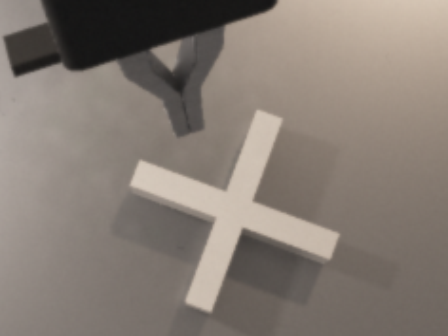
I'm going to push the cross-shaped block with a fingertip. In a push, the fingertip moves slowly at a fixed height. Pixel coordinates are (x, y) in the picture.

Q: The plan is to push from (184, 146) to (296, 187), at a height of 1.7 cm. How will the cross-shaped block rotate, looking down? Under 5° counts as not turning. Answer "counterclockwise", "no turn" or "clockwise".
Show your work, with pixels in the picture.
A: In the picture, it goes mostly right.
The center of mass is at (233, 212).
The push's line passes above the center of mass.
Pushing right, above the center of mass, turns it clockwise.
Answer: clockwise
